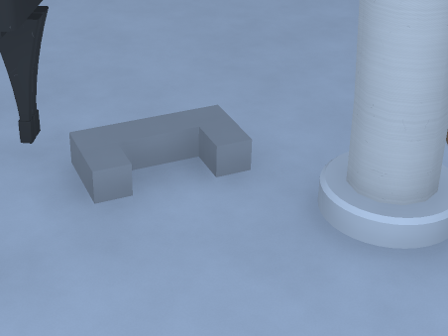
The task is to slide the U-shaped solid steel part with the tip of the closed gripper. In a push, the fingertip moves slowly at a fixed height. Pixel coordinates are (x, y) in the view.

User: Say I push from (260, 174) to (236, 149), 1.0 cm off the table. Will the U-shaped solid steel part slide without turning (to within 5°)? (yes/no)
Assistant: no
